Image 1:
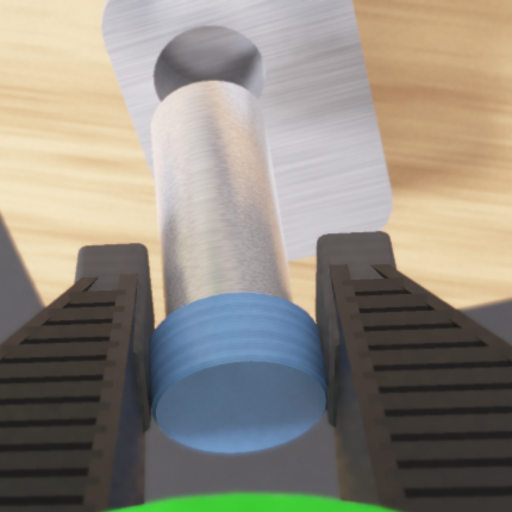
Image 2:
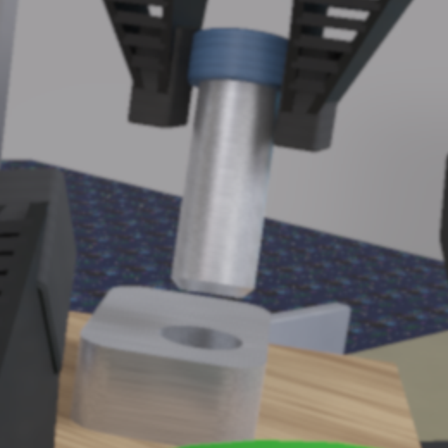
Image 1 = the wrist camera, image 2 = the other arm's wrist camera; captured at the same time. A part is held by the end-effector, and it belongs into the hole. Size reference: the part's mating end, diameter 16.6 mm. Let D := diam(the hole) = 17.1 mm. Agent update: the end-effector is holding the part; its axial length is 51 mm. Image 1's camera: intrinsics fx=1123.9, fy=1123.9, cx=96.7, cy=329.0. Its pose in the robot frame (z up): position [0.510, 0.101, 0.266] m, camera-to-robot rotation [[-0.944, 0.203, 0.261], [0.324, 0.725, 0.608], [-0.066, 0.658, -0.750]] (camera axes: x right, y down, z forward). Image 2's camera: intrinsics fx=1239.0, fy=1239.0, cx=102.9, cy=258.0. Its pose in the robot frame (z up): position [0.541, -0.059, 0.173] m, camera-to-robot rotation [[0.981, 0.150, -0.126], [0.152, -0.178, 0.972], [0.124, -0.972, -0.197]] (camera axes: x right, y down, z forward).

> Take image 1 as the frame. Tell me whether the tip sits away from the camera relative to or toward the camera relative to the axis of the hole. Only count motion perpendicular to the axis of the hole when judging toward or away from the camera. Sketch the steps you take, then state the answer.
Image 1: tip at [206, 115], hole at [209, 77]
Image 2: tip at [211, 293], hole at [200, 337]
Let g be the gap along the axis, d the offset away from image 1's camera, and s the offset to the right in image 1
s ≈ -0.5 mm
In image 1 it looks 5.4 mm out along the axis: 0.48 g + 0.88 d = 5.4
In image 2 it looks 9.1 mm out along the axis: 0.97 g + 0.24 d + 0.07 s = 9.1
Solving: g = 9.1 mm, d = 1.2 mm
Final answer: Away
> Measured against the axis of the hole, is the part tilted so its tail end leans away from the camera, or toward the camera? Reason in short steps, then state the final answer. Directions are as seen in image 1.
If it were straight, the part would be seen about 30° from end-on
It's seen about 43° from end-on
Its tail end leans 43 - 30 = 13° away from the camera, so its tip points toward the camera
Final answer: Away
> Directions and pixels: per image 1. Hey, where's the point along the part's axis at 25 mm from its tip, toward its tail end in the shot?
[221, 243]
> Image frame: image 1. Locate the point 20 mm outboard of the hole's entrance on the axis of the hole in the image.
[210, 147]
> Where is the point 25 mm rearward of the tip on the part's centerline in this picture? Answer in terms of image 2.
[228, 169]
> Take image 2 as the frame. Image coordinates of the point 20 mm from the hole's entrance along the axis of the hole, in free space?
[214, 240]
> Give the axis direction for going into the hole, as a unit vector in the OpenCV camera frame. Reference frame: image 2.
[-0.12, 0.97, 0.20]
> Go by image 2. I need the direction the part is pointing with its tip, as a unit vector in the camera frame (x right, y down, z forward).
[-0.14, 0.99, -0.03]
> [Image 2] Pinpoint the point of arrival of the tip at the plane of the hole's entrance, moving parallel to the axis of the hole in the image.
[204, 336]
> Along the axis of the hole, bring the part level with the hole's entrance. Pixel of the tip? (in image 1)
[206, 84]
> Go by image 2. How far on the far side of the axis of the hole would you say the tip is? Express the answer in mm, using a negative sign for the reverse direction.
1.0
